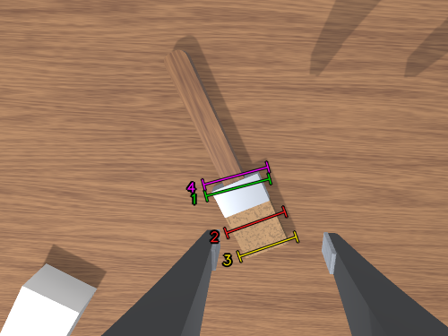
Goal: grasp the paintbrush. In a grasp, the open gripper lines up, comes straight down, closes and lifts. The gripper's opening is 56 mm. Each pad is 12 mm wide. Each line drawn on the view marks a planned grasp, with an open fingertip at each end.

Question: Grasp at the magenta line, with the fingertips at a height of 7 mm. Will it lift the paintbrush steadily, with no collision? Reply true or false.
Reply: true
